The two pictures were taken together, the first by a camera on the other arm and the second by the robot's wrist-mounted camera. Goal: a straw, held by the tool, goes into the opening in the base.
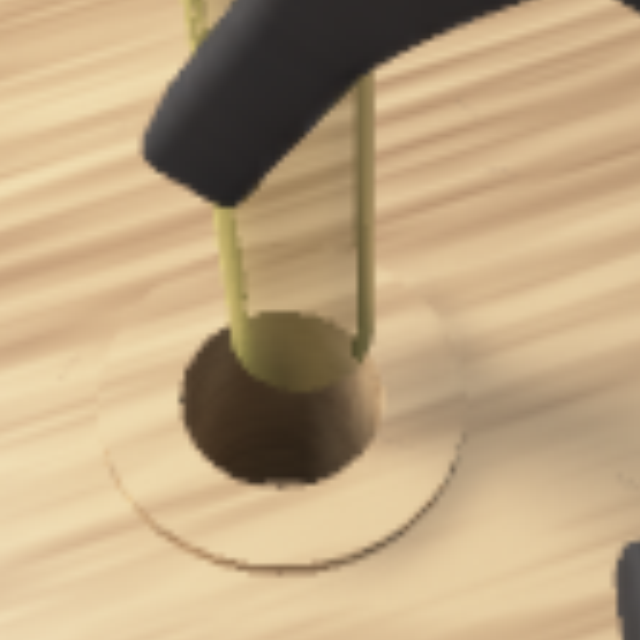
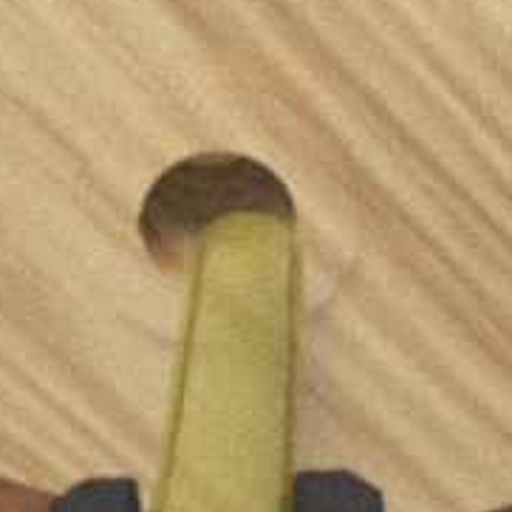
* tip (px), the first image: [302, 325]
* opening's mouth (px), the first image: [281, 397]
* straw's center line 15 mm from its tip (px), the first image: [295, 228]
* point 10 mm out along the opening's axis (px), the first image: [280, 331]
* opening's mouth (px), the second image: [217, 223]
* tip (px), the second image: [247, 262]
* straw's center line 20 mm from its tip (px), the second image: [236, 376]
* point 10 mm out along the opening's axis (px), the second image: [220, 272]
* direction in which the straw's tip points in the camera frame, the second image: [0.07, -0.56, 0.83]
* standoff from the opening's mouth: 7.1 mm
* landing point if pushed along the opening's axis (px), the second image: [245, 228]
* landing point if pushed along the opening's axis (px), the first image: [302, 372]

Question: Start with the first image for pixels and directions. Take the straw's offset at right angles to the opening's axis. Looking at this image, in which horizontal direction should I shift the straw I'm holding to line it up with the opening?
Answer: To the left.

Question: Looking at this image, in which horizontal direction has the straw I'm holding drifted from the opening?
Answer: To the right.

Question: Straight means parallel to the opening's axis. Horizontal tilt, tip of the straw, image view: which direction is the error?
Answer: Right

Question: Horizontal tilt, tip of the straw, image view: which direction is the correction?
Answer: Left

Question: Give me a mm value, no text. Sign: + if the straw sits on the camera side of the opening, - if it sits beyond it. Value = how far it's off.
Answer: -2.3

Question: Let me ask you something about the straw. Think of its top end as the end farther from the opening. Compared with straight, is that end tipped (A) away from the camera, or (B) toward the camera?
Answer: B

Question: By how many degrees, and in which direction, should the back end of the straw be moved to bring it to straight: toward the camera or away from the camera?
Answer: 5°, away from the camera
